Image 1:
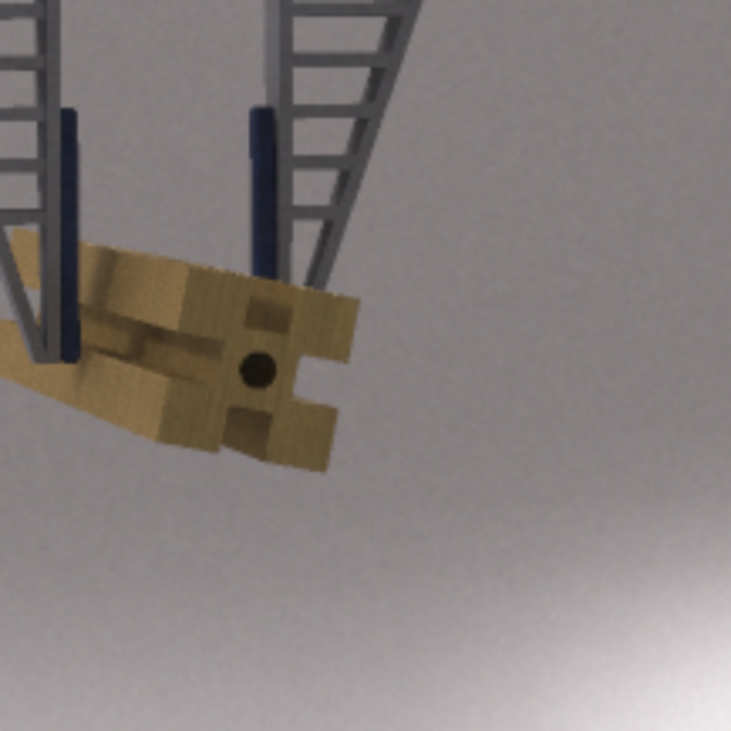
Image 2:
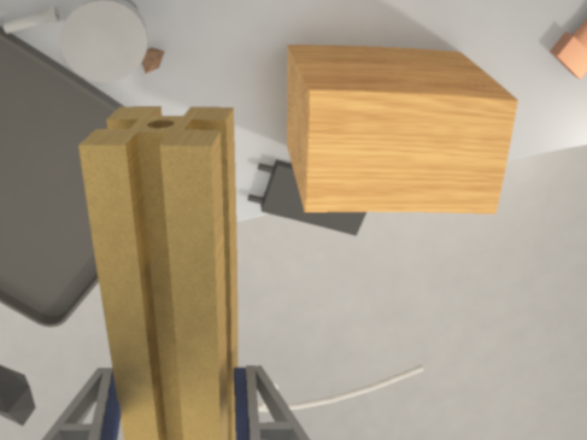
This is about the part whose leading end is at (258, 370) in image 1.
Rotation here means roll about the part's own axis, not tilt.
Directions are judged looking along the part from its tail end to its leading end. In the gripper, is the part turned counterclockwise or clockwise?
Counterclockwise
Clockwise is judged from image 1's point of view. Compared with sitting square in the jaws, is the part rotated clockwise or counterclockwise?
Clockwise
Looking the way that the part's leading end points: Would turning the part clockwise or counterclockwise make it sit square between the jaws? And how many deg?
Clockwise, 12 degrees
